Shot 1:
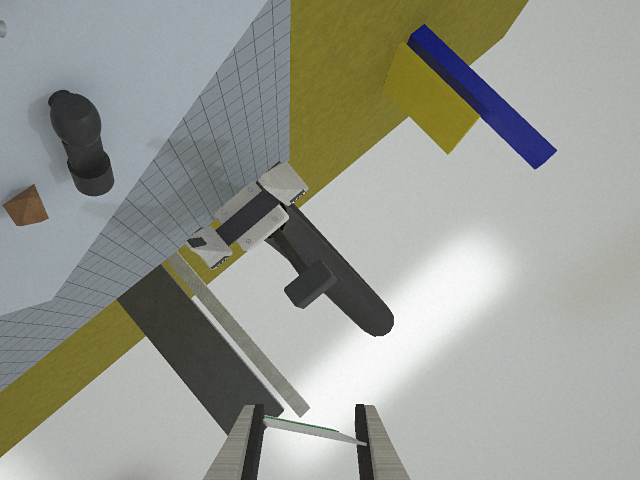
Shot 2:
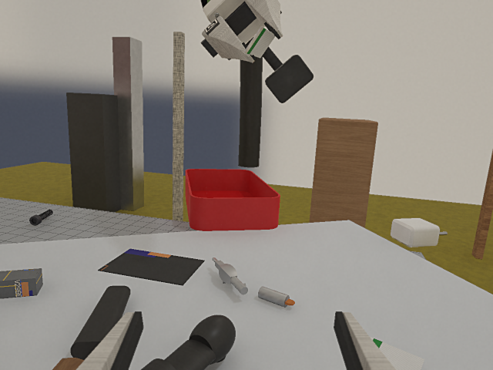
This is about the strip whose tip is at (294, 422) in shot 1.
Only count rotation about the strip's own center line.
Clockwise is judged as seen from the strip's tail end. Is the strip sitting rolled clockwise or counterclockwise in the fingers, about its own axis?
Clockwise
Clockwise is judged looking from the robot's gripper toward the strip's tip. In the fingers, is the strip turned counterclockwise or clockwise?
Clockwise
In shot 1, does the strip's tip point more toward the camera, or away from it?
Away
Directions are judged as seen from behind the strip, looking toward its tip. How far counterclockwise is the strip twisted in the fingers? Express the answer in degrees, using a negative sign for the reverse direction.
-11
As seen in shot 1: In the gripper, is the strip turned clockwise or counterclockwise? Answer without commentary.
Clockwise
